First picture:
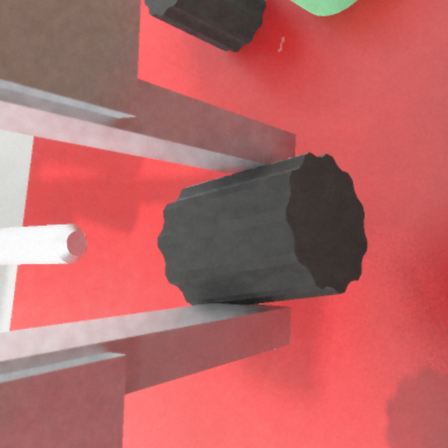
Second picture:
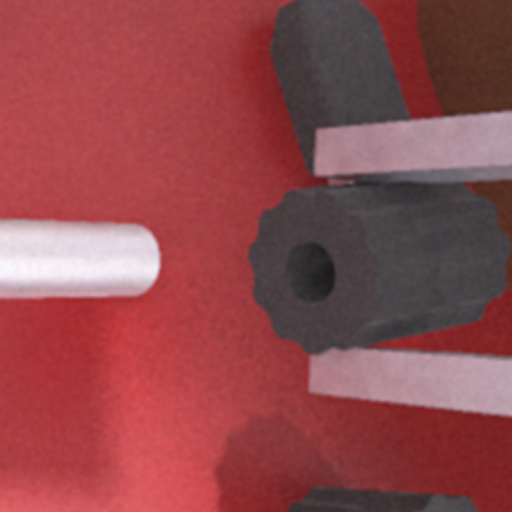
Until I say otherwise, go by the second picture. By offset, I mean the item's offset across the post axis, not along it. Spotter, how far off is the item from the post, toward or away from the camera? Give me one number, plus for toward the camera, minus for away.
-0.8 mm
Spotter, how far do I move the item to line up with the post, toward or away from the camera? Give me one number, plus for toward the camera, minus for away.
+0.8 mm
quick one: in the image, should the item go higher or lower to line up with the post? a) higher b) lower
a
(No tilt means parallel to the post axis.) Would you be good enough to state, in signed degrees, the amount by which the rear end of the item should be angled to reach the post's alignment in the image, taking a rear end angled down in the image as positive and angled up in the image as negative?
+7°
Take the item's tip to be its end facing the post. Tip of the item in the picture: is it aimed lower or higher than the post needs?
lower
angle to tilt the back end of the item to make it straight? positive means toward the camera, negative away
-6°
